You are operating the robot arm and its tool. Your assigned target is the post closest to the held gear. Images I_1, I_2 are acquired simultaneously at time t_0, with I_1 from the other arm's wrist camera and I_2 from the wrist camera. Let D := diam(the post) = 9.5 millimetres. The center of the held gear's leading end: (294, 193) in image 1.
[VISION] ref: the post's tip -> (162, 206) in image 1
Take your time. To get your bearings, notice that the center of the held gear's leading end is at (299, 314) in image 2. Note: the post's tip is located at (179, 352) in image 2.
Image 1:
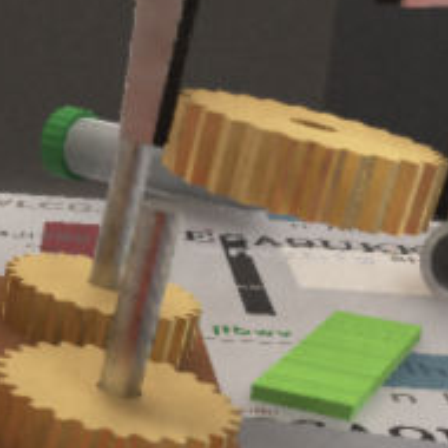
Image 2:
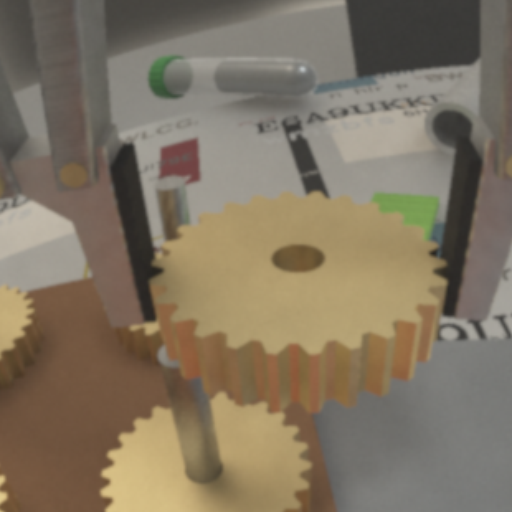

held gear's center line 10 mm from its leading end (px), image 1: (308, 144)

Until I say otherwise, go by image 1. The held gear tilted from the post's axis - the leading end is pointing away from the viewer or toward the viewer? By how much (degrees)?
0°
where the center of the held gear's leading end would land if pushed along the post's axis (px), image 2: (299, 346)
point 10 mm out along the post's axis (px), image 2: (172, 316)
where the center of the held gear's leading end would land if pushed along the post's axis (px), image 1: (282, 236)
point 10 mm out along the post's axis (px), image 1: (173, 158)
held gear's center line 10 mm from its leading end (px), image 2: (298, 274)

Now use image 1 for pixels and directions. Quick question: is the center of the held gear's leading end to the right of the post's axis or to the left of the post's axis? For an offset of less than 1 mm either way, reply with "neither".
right

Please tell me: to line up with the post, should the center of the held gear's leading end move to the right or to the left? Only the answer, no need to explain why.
left
